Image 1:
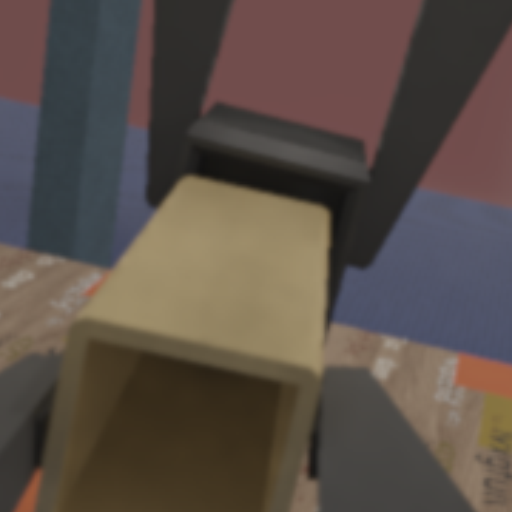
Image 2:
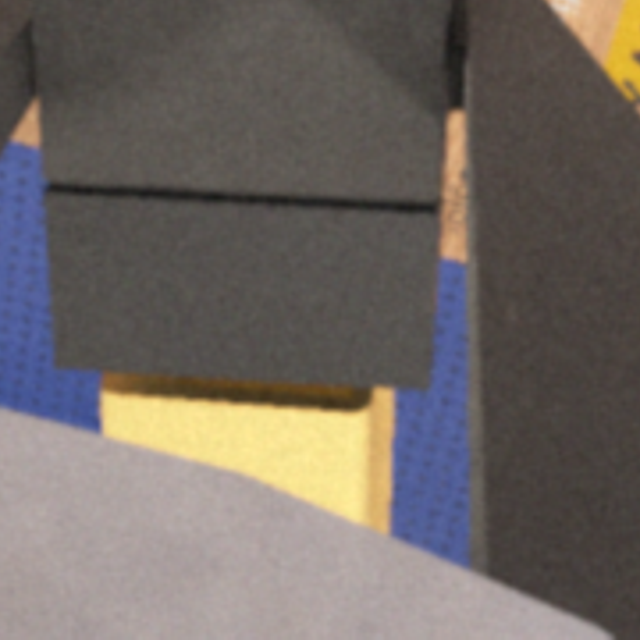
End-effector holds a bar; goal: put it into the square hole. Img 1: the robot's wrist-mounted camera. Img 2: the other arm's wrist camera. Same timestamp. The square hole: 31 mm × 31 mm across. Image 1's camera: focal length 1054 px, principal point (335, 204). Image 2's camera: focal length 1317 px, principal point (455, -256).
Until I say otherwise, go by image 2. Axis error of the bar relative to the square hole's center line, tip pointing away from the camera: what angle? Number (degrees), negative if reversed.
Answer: 0

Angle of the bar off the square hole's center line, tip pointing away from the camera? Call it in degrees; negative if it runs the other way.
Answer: 0

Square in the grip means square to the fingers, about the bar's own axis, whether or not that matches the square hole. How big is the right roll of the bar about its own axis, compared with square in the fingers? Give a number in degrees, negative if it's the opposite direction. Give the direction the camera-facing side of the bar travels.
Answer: 11

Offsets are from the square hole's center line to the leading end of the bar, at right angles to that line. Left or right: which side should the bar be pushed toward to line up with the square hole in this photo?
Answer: right

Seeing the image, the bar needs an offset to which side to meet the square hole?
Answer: The right

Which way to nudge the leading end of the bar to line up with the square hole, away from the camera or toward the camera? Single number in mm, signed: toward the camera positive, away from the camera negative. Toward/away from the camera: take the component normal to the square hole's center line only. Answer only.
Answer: 1.9

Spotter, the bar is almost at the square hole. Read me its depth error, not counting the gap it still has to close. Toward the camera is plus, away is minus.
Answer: -1.9 mm

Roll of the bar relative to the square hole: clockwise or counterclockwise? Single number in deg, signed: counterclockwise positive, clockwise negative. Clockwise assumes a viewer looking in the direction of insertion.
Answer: 1
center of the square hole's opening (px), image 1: (255, 247)
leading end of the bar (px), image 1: (240, 264)
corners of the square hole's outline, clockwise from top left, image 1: (198, 156), (347, 195), (309, 335), (164, 298)
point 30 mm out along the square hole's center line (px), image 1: (241, 290)
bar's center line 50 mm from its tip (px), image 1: (209, 354)
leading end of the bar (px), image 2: (260, 307)
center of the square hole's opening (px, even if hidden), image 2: (273, 254)
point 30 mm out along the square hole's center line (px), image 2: (274, 461)
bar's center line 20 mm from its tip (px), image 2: (261, 442)
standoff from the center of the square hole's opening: 8.8 mm
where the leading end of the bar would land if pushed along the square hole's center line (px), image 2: (259, 244)
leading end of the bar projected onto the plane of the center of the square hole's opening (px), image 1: (244, 252)

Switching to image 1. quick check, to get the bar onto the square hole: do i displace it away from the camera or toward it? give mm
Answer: toward the camera, 1.7 mm

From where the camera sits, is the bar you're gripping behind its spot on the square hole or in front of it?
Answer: Behind
